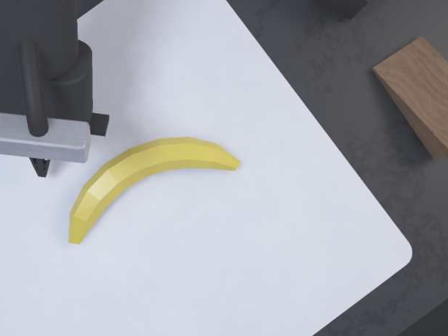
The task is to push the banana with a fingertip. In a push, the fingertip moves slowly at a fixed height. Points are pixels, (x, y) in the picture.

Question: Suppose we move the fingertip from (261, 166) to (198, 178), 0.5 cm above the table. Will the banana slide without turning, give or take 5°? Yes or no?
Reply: Yes
